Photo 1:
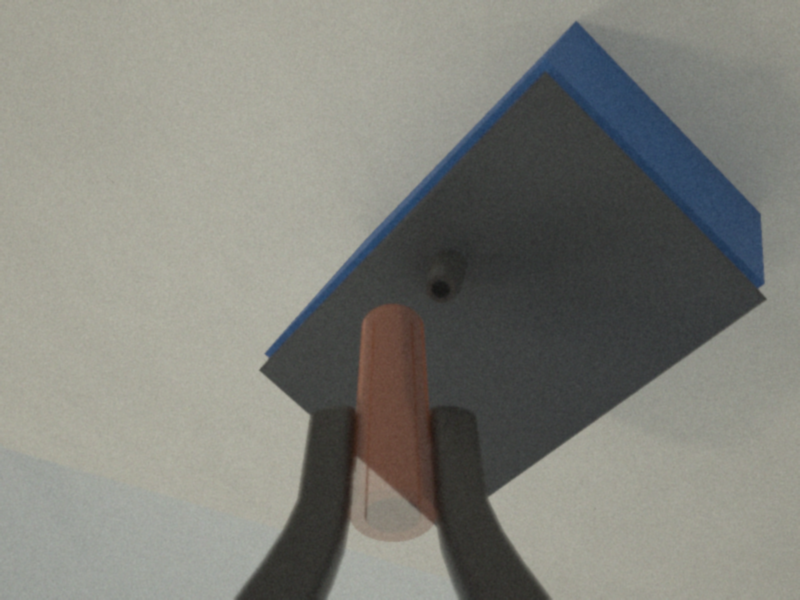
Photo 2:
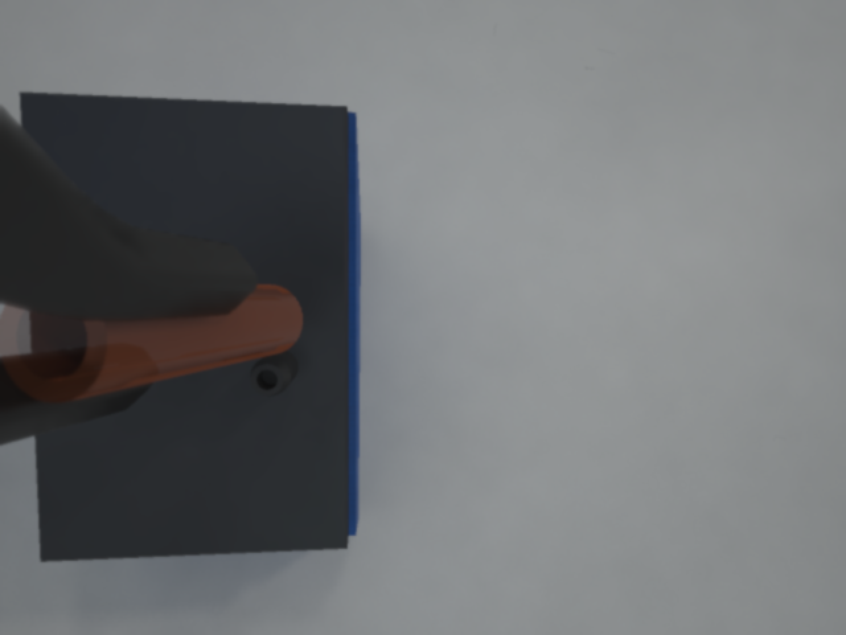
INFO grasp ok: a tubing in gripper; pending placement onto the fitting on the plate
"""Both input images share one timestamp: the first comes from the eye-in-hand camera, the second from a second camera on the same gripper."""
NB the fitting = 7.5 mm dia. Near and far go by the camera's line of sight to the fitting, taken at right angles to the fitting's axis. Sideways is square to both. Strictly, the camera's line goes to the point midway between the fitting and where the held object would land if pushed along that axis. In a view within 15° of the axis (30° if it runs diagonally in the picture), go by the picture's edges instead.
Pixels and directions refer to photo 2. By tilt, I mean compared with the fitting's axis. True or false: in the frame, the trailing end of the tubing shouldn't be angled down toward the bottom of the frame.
False

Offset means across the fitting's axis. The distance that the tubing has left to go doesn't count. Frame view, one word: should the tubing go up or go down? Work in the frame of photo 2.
down

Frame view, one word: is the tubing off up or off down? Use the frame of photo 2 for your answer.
up

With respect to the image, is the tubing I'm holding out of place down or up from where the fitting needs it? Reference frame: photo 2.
up

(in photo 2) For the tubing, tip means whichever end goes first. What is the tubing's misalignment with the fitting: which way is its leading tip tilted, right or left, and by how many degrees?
Right, 17 degrees

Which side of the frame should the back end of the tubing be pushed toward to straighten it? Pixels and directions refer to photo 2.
Right

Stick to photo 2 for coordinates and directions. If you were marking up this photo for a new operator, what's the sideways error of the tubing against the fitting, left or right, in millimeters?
Right, 1.6 mm
